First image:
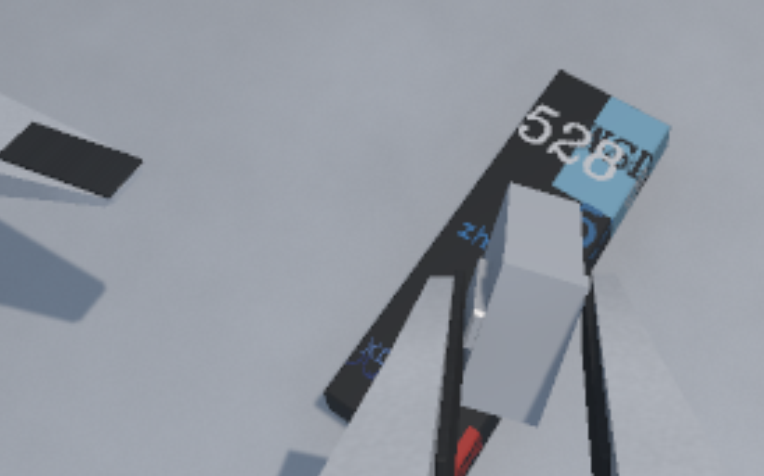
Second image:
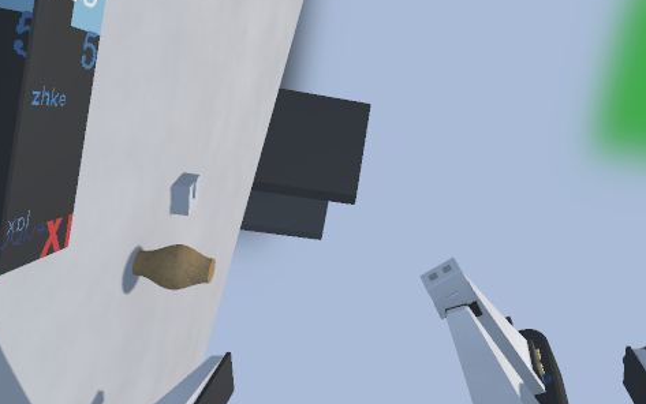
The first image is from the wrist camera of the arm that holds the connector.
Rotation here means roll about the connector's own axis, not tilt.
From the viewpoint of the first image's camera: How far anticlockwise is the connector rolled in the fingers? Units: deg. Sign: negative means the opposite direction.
-18
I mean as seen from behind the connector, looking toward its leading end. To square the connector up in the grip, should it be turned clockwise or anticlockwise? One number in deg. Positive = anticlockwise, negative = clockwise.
18
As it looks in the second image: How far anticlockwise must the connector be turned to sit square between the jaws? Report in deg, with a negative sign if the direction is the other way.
-18
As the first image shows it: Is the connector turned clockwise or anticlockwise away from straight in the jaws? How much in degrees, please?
18° clockwise
